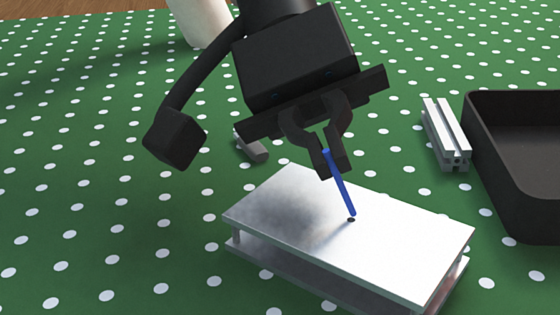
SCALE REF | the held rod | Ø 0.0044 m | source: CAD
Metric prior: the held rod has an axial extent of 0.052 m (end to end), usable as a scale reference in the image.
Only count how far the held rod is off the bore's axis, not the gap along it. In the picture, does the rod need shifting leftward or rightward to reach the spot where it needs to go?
It needs shifting leftward.

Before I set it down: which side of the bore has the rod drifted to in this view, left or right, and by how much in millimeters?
Right, 1.8 millimeters

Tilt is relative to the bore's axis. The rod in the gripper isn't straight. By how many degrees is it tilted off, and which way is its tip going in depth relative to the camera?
6.0°, tip away from the camera

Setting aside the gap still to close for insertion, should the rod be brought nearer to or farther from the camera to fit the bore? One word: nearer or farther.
nearer

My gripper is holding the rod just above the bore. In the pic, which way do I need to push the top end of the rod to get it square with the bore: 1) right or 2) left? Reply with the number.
1
